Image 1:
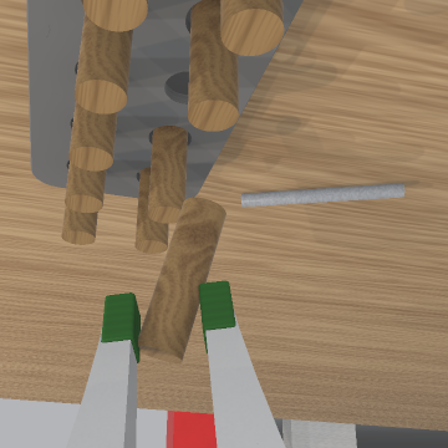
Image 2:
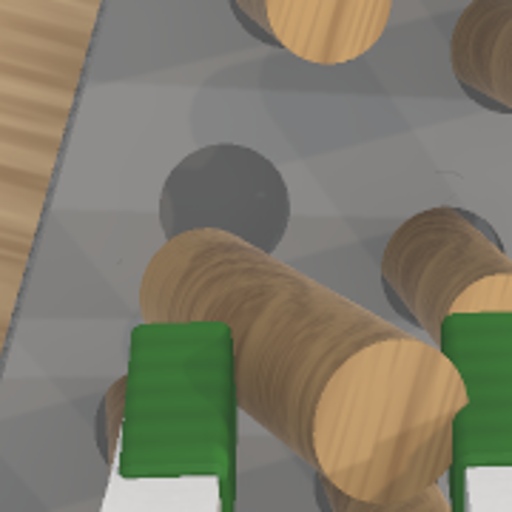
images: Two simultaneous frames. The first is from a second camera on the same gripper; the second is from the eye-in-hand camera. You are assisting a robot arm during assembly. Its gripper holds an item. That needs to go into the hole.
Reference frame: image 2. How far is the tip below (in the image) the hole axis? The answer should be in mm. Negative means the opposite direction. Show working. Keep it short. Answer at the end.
Tip at (202, 292), hole at (224, 208)
Gap along the axis ≈ 44.7 mm
Pushed straight in, it lands at (177, 211)
Its miss has a component of 1.3 px down in the image
Scale that way ≈ 7.93 px/mm
Offset = 1.3 / 7.93 = 0.2 mm
Final answer: 0.2
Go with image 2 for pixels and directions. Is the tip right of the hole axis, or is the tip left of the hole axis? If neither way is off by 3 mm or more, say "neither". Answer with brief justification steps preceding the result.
Tip at (202, 292), hole at (224, 208)
Gap along the axis ≈ 44.7 mm
Pushed straight in, it lands at (177, 211)
Its miss has a component of 47.3 px left
Scale that way ≈ 8.07 px/mm
Offset = 47.3 / 8.07 = 5.9 mm
Final answer: Left
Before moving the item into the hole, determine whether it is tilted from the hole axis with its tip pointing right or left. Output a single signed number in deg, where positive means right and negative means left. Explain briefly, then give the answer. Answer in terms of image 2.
Tip at (202, 292)
30 mm back along its center line: (316, 370)
If it were straight, that would be at (227, 373)
The difference has a component of 90.2 px right
At about 11.78 px/mm, that's 90.2 / 11.78 = 7.7 mm
Its back end leans asin(7.7 / 30) = 15° that way, so its tip points left
Final answer: -15
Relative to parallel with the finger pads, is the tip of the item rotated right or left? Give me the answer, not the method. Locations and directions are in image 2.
Left
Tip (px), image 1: (204, 209)
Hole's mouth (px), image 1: (189, 88)
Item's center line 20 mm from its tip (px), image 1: (185, 269)
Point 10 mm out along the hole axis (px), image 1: (188, 113)
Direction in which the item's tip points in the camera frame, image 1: [0.30, -0.89, 0.35]
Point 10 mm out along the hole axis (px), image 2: (231, 224)
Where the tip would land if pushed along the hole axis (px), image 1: (207, 87)
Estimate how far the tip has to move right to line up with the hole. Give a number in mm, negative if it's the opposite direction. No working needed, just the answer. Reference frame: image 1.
-5.8
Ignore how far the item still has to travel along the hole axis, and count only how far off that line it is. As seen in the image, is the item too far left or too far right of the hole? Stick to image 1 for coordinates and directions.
Too far right
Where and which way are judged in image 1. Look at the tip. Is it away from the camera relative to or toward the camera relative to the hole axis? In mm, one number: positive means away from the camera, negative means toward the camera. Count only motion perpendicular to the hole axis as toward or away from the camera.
-0.5
